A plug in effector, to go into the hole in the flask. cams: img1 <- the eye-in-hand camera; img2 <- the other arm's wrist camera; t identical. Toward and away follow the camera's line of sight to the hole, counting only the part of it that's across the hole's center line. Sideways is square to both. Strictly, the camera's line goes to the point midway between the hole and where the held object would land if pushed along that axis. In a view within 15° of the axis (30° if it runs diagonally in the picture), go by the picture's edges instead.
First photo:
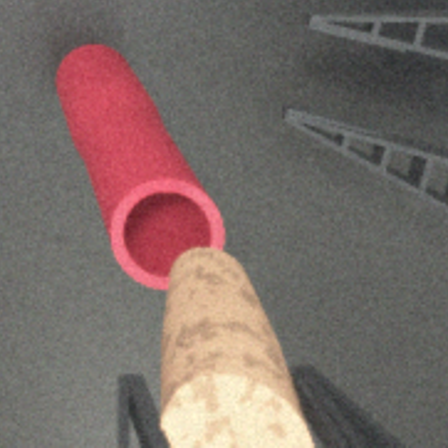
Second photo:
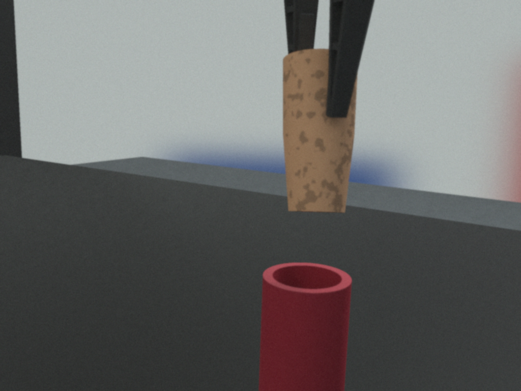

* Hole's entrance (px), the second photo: (307, 276)
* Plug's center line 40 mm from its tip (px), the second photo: (319, 78)
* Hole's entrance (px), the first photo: (167, 234)
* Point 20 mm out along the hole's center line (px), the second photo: (310, 213)
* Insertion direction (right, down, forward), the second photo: [-0.03, 0.98, 0.19]
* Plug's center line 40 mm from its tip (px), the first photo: (232, 423)
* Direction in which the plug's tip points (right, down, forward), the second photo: [-0.03, 1.00, -0.04]

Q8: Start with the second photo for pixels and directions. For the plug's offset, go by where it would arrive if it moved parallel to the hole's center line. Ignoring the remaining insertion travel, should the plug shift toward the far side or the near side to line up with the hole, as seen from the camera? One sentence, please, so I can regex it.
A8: It should shift toward the far side.

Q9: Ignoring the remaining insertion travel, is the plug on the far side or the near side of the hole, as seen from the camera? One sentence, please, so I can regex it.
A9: It is on the near side.
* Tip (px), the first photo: (209, 286)

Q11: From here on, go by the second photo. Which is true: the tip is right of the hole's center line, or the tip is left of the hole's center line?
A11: Right

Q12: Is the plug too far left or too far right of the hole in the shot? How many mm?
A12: Right, 1.8 mm
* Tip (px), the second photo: (316, 211)
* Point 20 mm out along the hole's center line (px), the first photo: (191, 285)
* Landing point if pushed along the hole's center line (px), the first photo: (181, 232)
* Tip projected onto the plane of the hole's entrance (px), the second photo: (312, 280)

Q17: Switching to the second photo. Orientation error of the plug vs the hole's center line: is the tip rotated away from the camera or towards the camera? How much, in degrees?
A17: Towards, 13°

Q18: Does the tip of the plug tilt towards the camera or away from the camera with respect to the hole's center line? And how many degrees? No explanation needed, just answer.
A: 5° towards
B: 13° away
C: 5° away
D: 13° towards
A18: D

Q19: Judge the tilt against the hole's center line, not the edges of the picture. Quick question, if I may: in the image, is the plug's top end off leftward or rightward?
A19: It is off 2° leftward.

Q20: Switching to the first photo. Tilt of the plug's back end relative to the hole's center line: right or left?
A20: Left

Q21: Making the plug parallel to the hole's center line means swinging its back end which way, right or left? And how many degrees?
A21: Right, 10°

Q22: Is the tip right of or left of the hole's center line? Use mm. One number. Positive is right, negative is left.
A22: 3.5

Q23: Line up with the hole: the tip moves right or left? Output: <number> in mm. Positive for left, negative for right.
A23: 3.5
